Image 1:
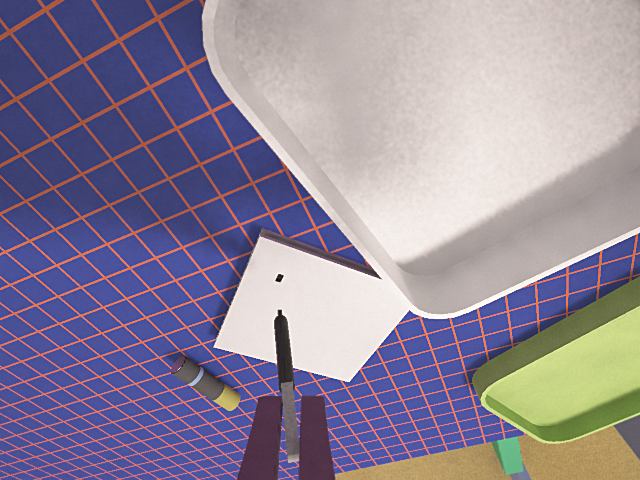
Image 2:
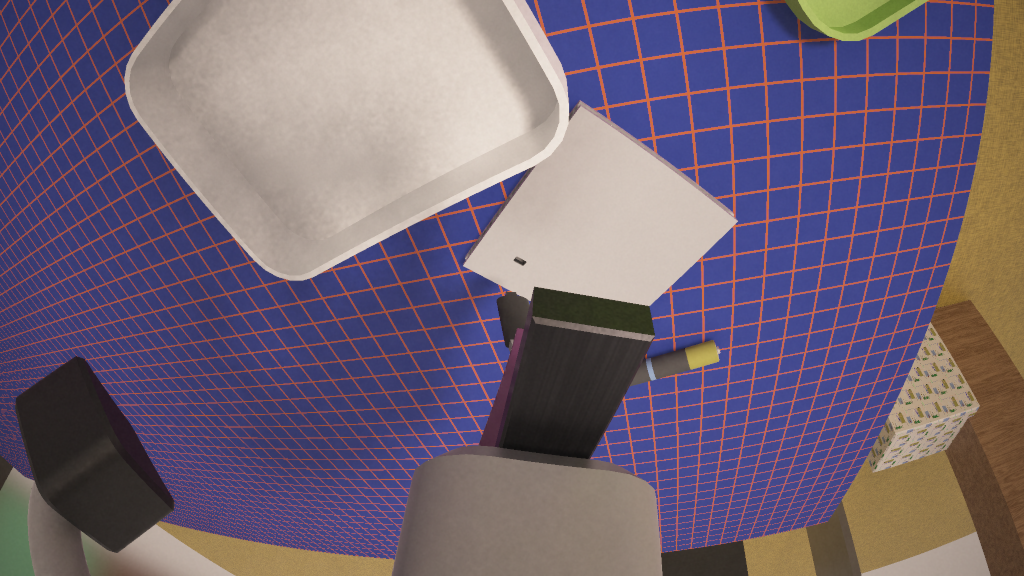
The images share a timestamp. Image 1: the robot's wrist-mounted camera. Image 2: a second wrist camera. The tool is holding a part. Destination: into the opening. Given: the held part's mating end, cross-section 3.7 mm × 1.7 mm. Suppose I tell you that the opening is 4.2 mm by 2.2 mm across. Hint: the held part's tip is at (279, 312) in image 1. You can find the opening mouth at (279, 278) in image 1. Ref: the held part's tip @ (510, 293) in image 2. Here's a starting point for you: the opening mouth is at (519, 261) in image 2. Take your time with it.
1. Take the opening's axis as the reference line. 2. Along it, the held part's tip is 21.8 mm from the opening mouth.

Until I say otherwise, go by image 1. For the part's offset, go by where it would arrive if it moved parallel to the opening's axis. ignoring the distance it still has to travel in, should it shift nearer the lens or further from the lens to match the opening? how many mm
further from the lens, 2.4 mm
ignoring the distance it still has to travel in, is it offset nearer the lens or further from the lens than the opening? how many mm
nearer the lens, 2.4 mm
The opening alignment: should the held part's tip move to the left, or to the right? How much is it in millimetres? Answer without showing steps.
left, 1.8 mm
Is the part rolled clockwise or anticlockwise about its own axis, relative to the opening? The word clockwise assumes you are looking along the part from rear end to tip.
anticlockwise
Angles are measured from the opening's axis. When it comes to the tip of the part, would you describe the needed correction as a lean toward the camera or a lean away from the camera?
Away
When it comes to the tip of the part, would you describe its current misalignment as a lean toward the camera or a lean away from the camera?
Toward
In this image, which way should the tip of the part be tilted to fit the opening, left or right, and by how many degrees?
Right, 10 degrees
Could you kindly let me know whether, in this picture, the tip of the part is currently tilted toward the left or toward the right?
The tip is tilted toward the left.
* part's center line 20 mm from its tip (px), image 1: (284, 364)
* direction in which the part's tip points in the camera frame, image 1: [-0.17, -0.69, 0.70]
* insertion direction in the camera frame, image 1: [-0.02, -0.55, 0.84]
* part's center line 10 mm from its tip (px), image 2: (514, 310)
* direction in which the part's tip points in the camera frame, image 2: [-0.14, -0.53, 0.83]
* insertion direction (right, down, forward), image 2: [0.08, -0.64, 0.77]
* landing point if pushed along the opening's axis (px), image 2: (515, 256)
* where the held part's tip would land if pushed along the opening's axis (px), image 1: (284, 274)
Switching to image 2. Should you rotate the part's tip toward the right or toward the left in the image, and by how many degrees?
Toward the right, 12°
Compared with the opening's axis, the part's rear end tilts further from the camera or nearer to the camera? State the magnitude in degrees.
nearer, 8°
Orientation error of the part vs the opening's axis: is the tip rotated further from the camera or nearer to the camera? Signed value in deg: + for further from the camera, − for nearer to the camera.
8
